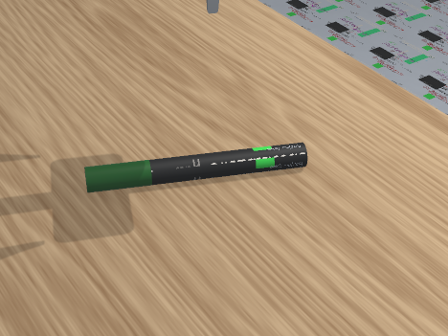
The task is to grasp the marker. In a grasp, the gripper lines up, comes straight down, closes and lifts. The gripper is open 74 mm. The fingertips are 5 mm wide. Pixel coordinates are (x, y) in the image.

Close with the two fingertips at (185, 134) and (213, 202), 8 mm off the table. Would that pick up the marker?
Yes
